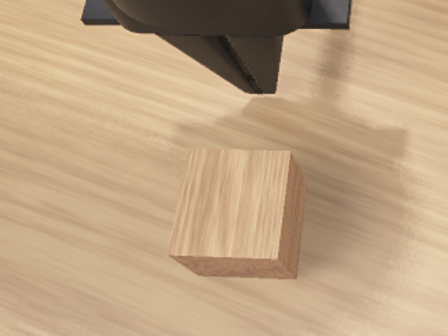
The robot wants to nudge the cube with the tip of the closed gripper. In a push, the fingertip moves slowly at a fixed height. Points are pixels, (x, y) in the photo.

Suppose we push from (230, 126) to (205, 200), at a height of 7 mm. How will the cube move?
It slides, and turns counterclockwise by about 20° (seen from above).
